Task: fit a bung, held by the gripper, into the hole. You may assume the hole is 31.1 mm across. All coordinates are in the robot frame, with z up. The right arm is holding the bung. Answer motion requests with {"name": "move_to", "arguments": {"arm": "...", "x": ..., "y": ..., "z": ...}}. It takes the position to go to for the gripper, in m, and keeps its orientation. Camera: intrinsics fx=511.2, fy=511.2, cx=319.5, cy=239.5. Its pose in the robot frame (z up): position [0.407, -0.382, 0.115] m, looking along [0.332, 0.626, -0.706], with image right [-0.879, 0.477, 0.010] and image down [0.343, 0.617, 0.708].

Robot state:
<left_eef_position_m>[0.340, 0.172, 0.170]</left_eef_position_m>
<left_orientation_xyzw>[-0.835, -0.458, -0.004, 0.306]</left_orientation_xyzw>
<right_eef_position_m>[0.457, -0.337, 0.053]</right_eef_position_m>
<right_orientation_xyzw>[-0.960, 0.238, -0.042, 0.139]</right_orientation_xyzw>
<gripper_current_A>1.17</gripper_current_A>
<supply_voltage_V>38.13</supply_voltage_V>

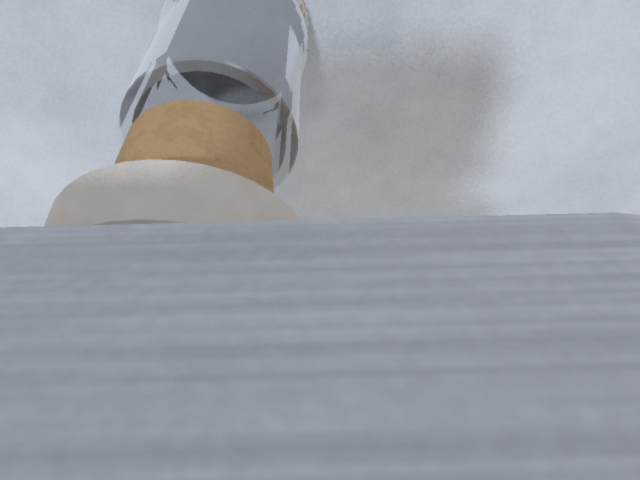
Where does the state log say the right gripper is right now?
[0.457, -0.337, 0.053]
